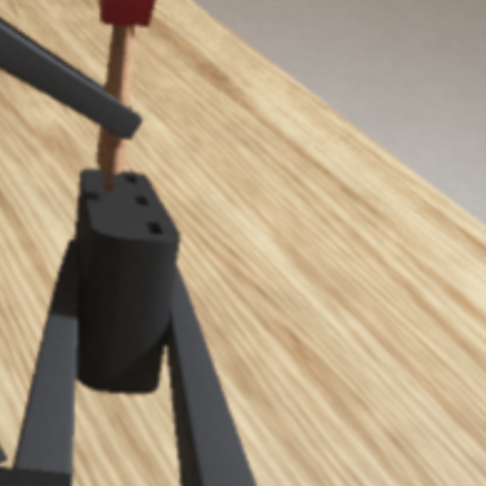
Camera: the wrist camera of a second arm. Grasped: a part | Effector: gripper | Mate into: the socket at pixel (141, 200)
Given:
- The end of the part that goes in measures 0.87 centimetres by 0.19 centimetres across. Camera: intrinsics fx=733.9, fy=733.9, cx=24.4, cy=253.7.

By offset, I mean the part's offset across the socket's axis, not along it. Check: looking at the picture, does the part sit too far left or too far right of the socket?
Too far left
